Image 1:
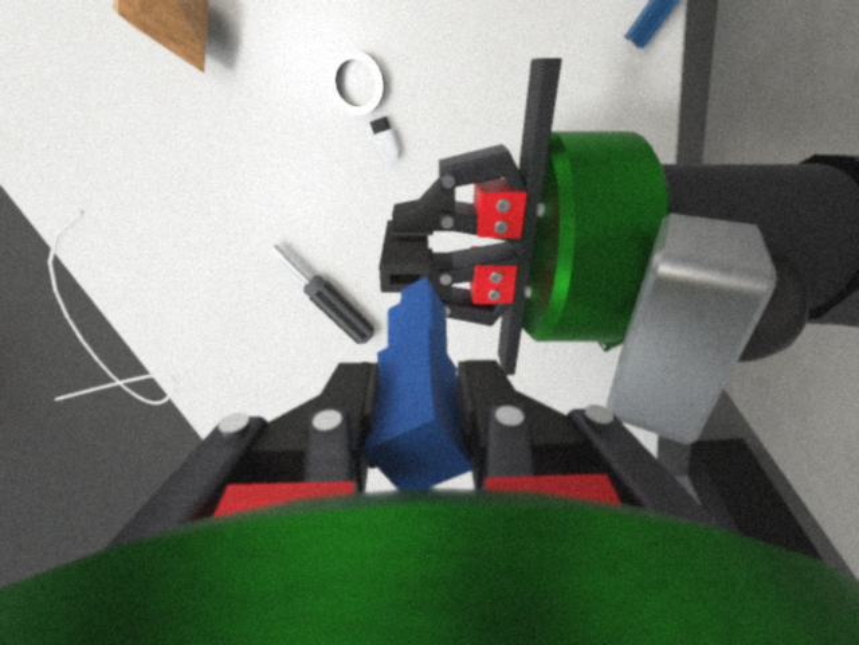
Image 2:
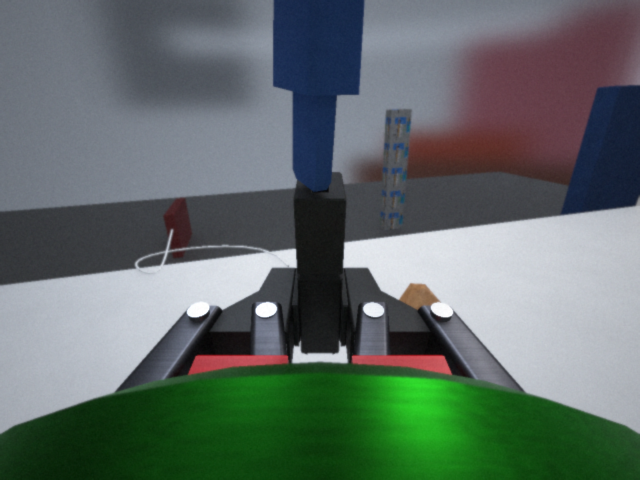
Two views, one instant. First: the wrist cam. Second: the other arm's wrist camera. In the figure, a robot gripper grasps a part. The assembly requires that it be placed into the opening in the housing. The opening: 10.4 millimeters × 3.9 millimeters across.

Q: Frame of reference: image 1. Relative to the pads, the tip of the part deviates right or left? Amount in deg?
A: 0°
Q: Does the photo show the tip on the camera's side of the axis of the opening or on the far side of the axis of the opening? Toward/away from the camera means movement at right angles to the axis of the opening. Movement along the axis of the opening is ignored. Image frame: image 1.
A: Far side
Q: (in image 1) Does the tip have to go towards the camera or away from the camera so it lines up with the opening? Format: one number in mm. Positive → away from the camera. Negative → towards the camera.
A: -1.8
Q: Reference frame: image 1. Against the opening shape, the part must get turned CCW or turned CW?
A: CW
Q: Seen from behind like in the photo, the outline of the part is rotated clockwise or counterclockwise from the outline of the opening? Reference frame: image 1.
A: counterclockwise
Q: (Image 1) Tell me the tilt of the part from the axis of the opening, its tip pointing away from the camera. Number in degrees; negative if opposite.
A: 3
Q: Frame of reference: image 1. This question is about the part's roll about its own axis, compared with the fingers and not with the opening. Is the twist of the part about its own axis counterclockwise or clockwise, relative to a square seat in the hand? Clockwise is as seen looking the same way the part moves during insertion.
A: Counterclockwise
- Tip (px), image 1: (416,286)
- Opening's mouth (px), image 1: (404,279)
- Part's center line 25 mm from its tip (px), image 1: (417,322)
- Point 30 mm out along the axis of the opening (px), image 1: (402,327)
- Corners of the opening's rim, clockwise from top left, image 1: (389,274), (420,273), (420,284), (389,284)
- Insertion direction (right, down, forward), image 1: [-0.03, -0.53, 0.84]
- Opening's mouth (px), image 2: (320,183)
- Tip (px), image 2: (310,183)
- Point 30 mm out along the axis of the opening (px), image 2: (320,19)
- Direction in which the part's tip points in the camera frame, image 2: [-0.04, 0.85, 0.52]
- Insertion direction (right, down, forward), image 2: [0.00, 0.86, 0.51]
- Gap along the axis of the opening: 1.5 mm
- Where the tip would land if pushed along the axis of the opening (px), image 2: (310,190)
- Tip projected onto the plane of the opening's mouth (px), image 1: (416,284)
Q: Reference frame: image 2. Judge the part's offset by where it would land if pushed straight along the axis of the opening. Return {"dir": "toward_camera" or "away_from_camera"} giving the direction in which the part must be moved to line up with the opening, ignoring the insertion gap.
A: {"dir": "away_from_camera"}
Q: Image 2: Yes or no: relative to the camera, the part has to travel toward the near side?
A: No
